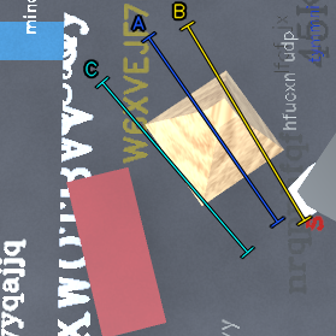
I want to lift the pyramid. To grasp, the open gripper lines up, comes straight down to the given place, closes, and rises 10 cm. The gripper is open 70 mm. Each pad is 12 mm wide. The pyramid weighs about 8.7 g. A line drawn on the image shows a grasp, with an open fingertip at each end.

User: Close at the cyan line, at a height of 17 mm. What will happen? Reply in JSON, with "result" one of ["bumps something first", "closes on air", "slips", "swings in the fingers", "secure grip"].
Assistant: {"result": "closes on air"}
